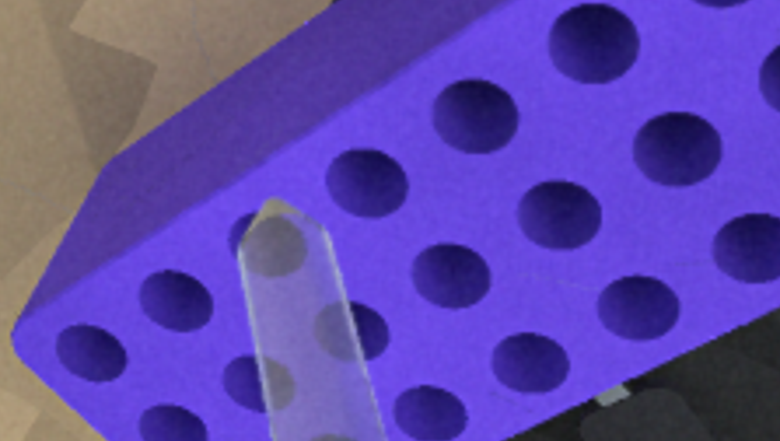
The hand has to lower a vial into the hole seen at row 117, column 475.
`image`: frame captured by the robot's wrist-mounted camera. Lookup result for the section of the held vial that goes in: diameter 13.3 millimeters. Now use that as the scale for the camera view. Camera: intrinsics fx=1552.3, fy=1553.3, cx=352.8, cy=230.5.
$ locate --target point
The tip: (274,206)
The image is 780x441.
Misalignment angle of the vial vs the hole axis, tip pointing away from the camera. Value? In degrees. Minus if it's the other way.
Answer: 5

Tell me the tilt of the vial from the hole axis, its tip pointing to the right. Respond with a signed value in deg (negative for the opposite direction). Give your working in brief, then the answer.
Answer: Tip at (274,206)
30 mm back along its center line: (303,332)
If it were straight, that would be at (225,334)
The difference has a component of 74.4 px to the right
At about 7.66 px/mm, that's 74.4 / 7.66 = 9.7 mm
Its rear end leans asin(9.7 / 30) = 19° that way, so its tip points to the left
=> -19

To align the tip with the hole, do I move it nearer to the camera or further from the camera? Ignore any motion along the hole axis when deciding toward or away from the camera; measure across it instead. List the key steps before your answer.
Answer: Tip at (274,206), hole at (475,117)
Gap along the axis ≈ 29.6 mm
Pushed straight in, it lands at (313,104)
Its miss has a component of 33.7 px further from the camera
Scale that way ≈ 5.33 px/mm
Offset = 33.7 / 5.33 = 6.3 mm
=> Nearer

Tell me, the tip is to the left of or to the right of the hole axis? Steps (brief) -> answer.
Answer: Tip at (274,206), hole at (475,117)
Gap along the axis ≈ 29.6 mm
Pushed straight in, it lands at (313,104)
Its miss has a component of 158.6 px to the left
Scale that way ≈ 6.24 px/mm
Offset = 158.6 / 6.24 = 25.4 mm
=> Left

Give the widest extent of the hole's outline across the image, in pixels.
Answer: 88 px

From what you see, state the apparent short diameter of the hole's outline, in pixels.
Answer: 75 px

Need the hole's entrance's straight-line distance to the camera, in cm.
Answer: 24.8 cm

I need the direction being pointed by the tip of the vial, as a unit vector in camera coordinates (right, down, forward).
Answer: [-0.17, -0.56, 0.81]

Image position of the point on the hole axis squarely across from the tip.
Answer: (452,222)

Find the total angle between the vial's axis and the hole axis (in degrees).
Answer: 20 degrees
